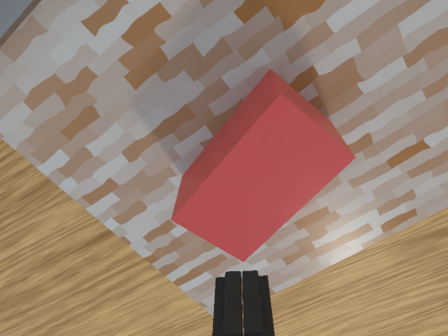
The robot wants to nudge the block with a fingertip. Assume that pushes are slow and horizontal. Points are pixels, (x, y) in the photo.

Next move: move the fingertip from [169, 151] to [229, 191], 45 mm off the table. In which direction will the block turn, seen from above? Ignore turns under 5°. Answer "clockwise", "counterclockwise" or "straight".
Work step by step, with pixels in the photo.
In the photo, it goes mostly right.
The center of mass is at [256, 167]. Projected to the push's height, it's at [257, 178].
The push's line passes below the center of mass.
Pushing right, below the center of mass, turns it counterclockwise.
Answer: counterclockwise
